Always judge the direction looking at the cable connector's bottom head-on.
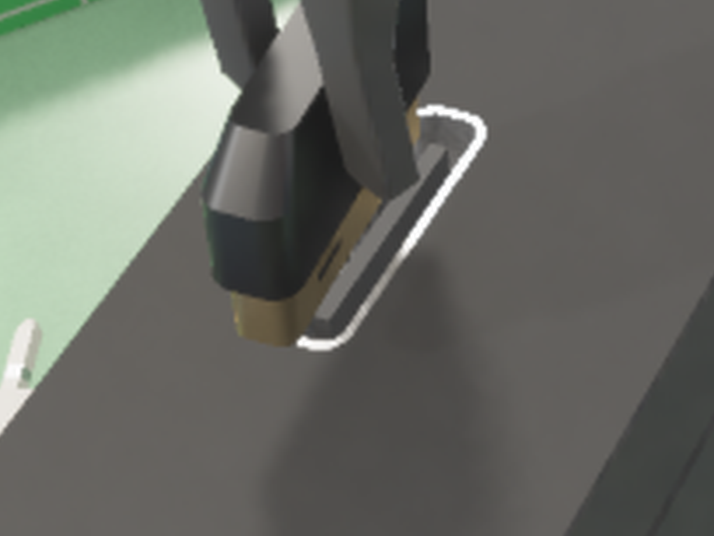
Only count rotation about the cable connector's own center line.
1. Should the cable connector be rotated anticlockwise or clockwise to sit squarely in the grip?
anticlockwise
